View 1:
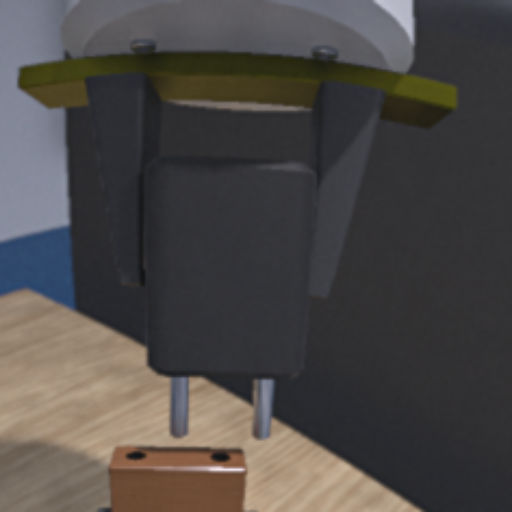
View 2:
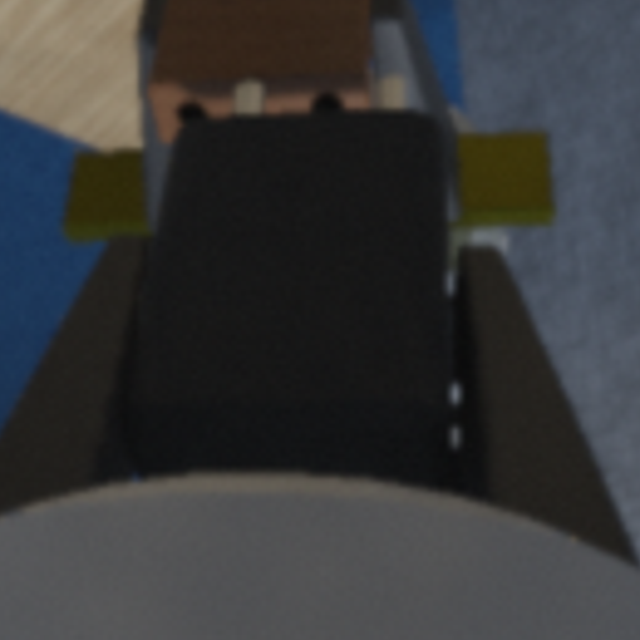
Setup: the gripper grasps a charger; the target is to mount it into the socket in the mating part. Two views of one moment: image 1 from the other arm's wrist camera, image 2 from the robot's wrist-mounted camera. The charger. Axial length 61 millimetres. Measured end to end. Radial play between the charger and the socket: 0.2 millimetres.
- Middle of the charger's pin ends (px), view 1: (219, 436)
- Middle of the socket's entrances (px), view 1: (178, 456)
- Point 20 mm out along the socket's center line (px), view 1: (179, 370)
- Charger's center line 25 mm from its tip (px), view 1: (224, 330)
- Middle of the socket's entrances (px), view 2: (259, 110)
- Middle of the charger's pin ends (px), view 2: (322, 88)
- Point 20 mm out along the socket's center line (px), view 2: (246, 214)
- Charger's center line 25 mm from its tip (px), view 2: (311, 225)
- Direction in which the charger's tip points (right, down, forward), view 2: [0.04, -0.77, 0.64]
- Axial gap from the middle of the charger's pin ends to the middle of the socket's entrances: 2.8 mm
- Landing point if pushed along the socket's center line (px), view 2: (323, 75)
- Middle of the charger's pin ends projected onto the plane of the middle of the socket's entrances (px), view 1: (219, 447)
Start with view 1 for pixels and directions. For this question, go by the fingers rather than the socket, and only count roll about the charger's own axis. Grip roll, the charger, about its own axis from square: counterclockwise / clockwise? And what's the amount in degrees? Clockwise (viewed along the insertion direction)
Counterclockwise, 7 degrees
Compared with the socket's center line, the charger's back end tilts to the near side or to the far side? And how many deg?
0 degrees
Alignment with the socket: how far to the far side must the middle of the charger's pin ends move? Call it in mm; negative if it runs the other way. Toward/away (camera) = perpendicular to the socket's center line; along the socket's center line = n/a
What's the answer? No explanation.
-5.8
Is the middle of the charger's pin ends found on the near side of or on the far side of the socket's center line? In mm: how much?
Far side, 5.8 mm
